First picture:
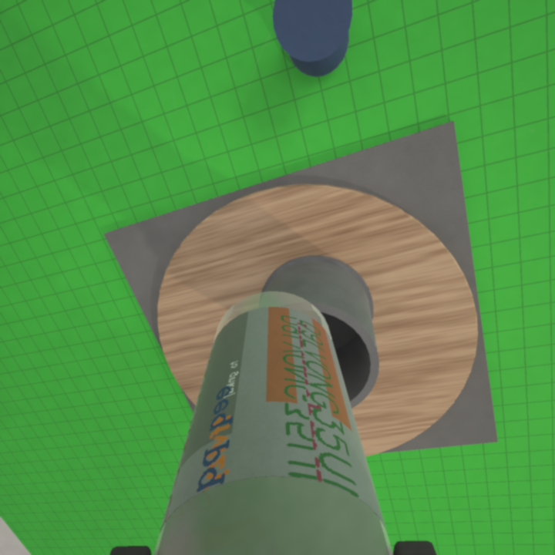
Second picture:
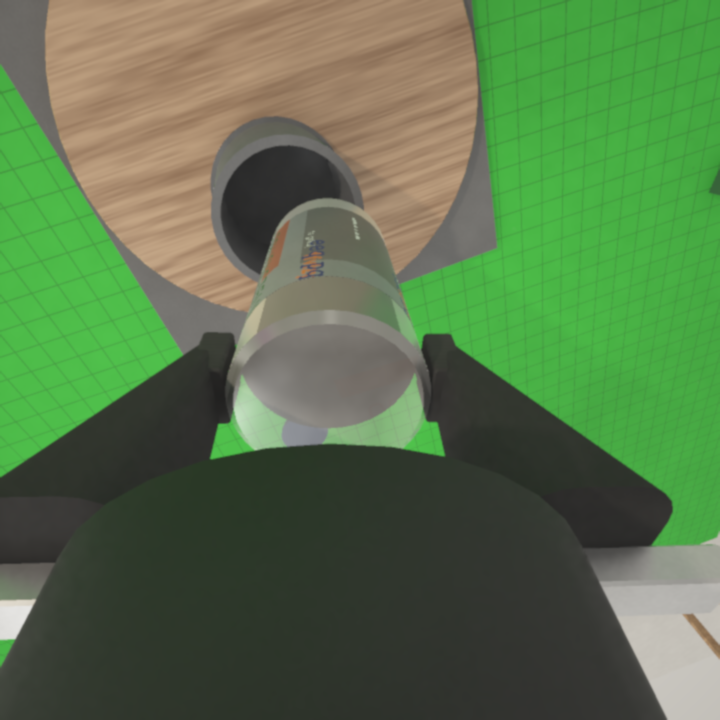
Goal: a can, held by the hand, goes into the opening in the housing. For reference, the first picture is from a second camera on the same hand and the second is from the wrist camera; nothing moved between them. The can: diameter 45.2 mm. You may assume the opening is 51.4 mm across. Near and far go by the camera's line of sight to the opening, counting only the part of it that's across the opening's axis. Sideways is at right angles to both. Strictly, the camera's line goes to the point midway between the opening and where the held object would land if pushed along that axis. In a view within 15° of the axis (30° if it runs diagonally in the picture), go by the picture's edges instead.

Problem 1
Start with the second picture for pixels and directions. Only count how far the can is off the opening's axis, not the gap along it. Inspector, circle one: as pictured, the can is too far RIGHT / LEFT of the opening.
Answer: Right
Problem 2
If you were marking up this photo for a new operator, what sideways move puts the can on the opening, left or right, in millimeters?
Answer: Left, 7.5 mm
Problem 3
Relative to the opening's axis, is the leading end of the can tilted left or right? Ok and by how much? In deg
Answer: Right, 9 degrees
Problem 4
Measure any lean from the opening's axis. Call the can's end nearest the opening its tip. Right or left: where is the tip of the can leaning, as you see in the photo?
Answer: right
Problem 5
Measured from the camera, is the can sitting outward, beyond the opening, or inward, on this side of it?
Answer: Outward
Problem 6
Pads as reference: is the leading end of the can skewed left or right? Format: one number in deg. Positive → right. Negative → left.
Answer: 0
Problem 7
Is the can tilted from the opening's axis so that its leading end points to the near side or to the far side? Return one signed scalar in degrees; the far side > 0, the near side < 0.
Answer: 4
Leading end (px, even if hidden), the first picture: (273, 340)
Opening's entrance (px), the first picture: (308, 364)
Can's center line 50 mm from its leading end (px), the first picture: (273, 443)
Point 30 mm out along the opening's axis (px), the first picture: (301, 417)
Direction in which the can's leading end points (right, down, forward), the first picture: [-0.01, -0.39, 0.92]
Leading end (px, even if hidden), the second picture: (328, 256)
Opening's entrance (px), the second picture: (290, 218)
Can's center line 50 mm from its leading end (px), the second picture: (329, 312)
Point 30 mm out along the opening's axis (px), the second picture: (300, 243)
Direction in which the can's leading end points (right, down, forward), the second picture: [-0.06, -0.54, 0.84]
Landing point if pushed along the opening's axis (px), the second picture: (326, 251)
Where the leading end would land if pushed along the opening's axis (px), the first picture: (275, 333)
